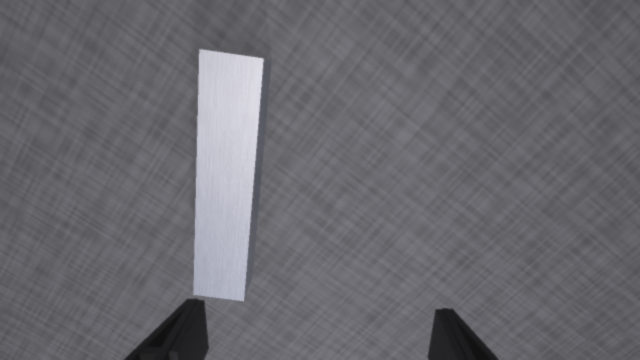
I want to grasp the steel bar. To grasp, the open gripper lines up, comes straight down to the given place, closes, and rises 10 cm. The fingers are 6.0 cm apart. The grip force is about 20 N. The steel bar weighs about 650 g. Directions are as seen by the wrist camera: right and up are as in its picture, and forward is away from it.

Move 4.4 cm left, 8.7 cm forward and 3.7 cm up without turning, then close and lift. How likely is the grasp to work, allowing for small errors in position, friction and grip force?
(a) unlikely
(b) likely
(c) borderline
b
